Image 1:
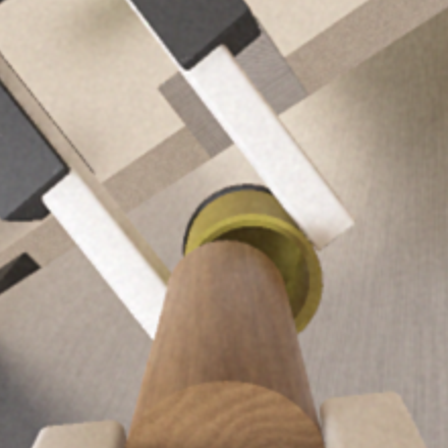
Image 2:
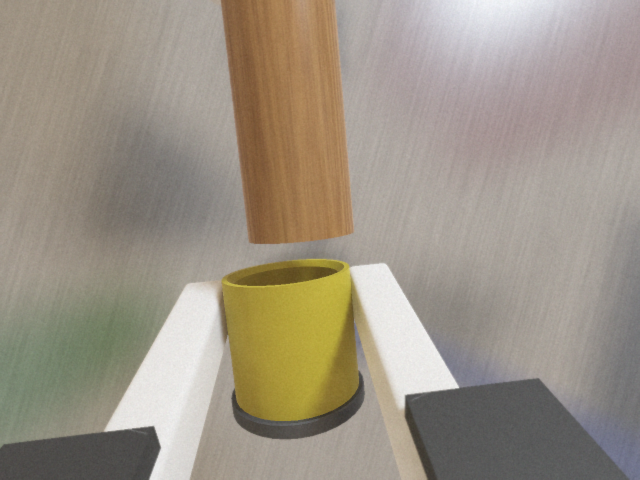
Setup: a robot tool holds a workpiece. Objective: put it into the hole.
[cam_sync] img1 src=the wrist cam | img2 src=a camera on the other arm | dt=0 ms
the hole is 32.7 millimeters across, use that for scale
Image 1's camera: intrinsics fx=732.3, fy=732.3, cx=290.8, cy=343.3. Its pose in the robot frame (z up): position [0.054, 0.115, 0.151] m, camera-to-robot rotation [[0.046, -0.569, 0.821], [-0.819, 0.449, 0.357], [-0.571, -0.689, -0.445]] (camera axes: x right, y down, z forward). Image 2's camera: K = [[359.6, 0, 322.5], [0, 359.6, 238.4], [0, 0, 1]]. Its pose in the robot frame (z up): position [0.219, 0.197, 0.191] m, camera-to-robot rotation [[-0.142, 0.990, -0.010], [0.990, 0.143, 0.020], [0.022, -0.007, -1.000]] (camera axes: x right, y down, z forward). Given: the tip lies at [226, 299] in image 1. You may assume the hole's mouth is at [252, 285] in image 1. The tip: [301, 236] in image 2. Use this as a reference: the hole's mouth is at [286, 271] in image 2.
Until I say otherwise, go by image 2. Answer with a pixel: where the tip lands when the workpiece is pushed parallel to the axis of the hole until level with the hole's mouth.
[305, 271]
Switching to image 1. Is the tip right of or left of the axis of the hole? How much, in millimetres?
7.1 mm left
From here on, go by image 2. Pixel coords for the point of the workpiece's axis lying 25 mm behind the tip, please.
[293, 151]
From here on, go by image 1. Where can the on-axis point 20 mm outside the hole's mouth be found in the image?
[254, 308]
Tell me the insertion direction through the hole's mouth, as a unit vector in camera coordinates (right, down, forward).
[-0.08, -0.36, 0.93]
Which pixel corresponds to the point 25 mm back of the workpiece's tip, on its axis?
[226, 332]
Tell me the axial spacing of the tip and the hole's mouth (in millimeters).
10.9
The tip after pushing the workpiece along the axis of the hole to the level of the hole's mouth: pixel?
[226, 287]
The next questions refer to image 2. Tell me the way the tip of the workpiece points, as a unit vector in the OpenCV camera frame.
[0.09, 0.99, 0.11]
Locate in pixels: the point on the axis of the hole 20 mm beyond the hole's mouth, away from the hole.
[279, 207]
